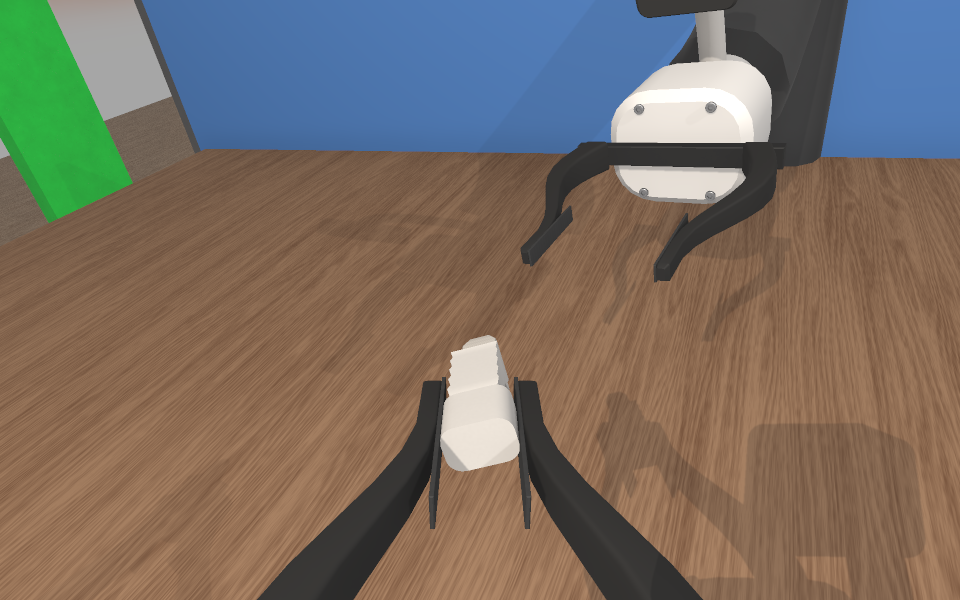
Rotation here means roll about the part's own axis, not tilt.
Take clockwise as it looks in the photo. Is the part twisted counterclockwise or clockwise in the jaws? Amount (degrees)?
counterclockwise, 16 degrees

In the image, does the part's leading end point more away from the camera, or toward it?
away

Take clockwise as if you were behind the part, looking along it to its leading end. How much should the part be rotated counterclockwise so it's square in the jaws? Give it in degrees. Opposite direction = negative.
-16
